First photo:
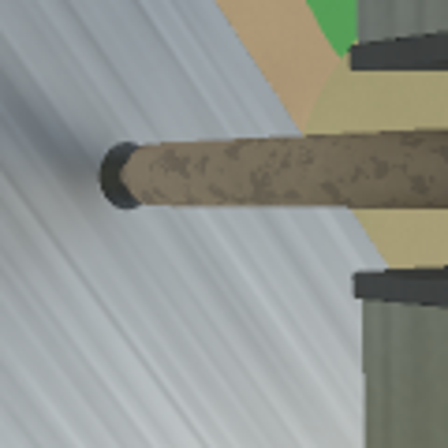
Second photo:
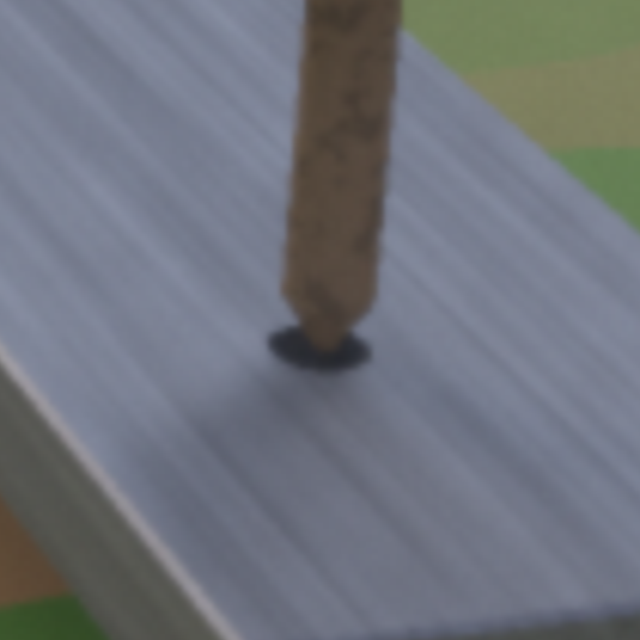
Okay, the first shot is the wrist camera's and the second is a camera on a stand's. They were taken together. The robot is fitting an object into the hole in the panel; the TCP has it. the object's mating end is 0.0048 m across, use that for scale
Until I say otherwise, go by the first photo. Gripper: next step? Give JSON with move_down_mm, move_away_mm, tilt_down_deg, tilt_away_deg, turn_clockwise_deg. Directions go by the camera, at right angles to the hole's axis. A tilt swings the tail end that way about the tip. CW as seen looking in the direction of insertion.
{"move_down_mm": 0.1, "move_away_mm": 0.3, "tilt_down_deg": 0, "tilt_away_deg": 0, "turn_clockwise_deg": 0}
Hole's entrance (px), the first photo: (127, 176)
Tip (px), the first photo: (125, 175)
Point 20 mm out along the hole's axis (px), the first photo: (340, 171)
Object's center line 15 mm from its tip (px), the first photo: (277, 172)
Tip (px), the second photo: (324, 347)
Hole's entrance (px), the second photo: (319, 348)
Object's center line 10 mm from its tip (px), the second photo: (339, 165)
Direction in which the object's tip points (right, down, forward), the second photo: [-0.03, 0.94, 0.33]
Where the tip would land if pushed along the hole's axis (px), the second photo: (323, 349)
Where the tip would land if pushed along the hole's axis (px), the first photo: (124, 175)
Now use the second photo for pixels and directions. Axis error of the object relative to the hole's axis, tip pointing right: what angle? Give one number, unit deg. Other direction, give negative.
0
